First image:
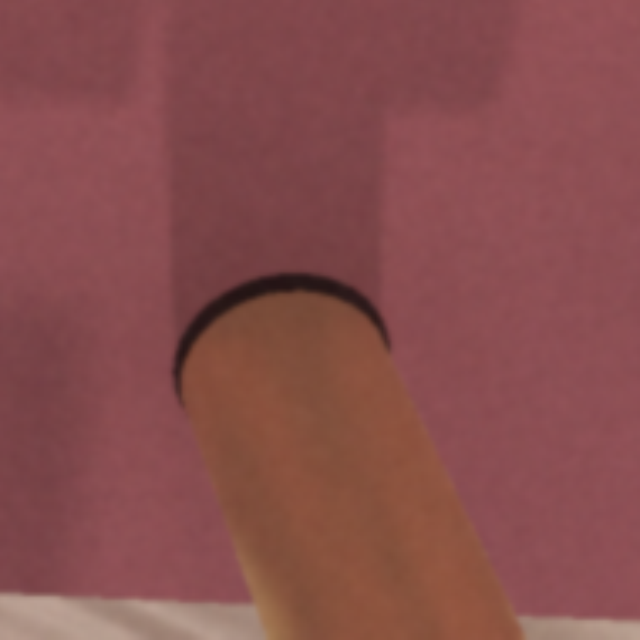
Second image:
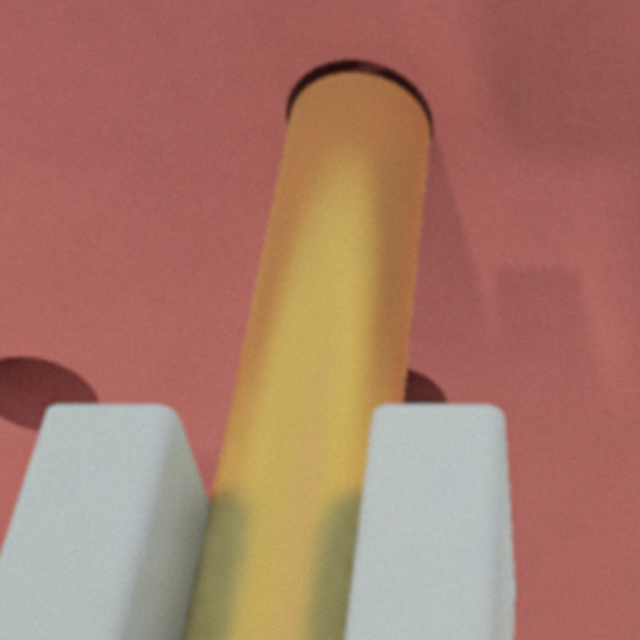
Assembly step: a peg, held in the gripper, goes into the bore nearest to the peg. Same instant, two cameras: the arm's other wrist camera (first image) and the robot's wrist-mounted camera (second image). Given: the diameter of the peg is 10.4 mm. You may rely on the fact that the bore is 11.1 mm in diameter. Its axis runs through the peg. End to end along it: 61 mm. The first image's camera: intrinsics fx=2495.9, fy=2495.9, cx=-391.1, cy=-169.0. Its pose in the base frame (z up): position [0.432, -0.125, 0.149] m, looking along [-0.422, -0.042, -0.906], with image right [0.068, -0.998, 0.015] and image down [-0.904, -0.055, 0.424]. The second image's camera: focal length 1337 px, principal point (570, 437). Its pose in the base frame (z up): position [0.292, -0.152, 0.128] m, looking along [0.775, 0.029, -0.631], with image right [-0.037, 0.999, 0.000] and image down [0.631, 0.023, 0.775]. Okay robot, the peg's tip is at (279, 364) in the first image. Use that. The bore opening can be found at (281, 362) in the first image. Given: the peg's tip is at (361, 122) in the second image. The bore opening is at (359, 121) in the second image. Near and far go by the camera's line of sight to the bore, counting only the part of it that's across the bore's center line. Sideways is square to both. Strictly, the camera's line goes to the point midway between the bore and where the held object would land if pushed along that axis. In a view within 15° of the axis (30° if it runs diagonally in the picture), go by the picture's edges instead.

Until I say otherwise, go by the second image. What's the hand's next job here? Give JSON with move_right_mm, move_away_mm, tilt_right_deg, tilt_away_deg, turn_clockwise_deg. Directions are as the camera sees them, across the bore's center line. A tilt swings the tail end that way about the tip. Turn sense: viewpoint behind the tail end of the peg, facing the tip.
{"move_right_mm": -0.2, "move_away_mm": 0.0, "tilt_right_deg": 0, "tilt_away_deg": 0, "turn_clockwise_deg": 0}
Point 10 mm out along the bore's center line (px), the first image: (335, 492)
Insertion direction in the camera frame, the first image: [-0.01, -0.42, 0.91]
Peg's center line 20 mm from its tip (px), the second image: (332, 311)
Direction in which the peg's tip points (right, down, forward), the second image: [0.00, -0.78, 0.63]
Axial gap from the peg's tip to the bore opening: 0.2 mm
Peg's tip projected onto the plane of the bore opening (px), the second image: (362, 121)
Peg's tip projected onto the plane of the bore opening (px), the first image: (278, 362)
